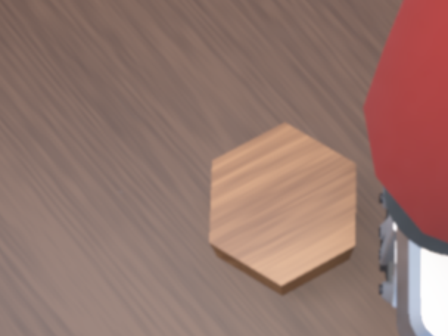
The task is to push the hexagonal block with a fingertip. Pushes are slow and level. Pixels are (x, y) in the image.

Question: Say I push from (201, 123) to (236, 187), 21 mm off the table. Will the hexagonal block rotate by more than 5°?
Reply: Yes
